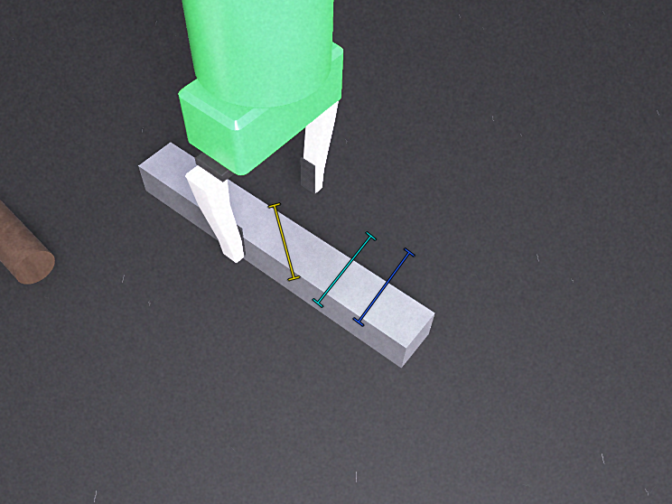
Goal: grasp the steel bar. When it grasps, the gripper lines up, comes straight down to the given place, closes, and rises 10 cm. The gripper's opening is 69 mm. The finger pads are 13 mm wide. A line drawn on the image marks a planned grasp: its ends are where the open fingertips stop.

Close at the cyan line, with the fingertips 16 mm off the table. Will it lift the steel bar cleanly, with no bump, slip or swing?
No.
